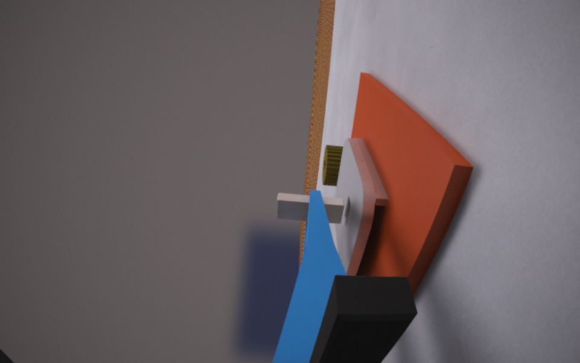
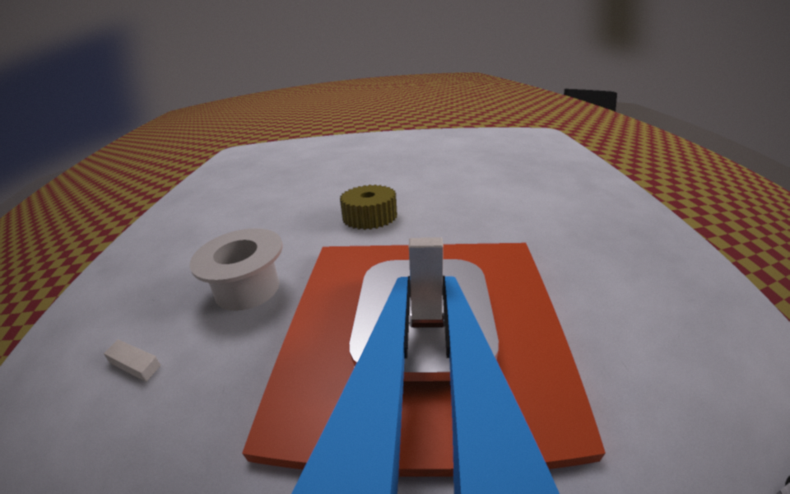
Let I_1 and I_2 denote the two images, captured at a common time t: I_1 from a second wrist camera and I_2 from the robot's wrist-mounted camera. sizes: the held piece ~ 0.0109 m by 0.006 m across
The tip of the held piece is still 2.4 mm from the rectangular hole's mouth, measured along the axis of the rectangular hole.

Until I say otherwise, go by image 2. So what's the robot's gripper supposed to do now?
It's lined up and straight, so guide it straight in.
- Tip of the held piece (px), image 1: (342, 211)
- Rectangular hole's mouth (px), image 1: (347, 211)
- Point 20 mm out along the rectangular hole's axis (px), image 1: (304, 207)
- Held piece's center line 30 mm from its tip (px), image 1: (278, 205)
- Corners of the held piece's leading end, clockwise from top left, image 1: (343, 199), (344, 205), (340, 223), (339, 216)
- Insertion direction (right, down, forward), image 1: [1.00, 0.08, -0.02]
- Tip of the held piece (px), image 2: (426, 314)
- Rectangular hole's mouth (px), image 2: (427, 320)
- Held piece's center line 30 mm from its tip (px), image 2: (425, 243)
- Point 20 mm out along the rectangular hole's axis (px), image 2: (427, 275)
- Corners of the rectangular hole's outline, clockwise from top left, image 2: (411, 313), (443, 313), (444, 326), (411, 326)
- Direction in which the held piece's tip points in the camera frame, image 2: [0.06, 0.86, 0.51]
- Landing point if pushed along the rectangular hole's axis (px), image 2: (426, 319)
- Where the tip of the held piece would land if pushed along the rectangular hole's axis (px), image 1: (347, 211)

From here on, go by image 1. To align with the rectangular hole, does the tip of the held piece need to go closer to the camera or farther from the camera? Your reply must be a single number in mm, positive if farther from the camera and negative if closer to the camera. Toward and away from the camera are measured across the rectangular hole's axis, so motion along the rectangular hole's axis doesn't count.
0
